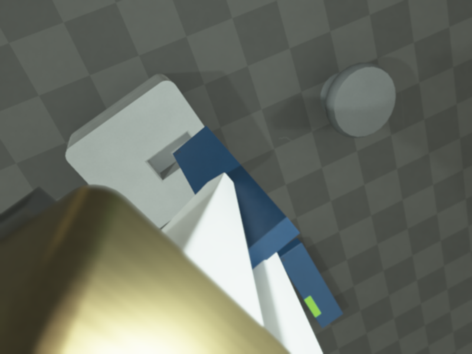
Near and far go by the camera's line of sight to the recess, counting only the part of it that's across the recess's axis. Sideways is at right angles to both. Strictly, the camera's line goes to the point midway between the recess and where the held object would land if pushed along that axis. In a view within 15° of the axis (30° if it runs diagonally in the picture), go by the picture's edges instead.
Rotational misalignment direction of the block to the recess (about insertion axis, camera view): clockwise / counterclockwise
counterclockwise

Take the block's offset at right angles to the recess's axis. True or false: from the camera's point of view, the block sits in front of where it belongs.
True

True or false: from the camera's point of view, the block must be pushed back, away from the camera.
True

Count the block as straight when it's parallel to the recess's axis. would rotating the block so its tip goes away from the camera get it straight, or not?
yes

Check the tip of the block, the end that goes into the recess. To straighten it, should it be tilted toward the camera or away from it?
Away from it

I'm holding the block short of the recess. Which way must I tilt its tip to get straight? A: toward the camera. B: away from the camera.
B

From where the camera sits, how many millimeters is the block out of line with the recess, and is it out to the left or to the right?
11.2 mm, to the right
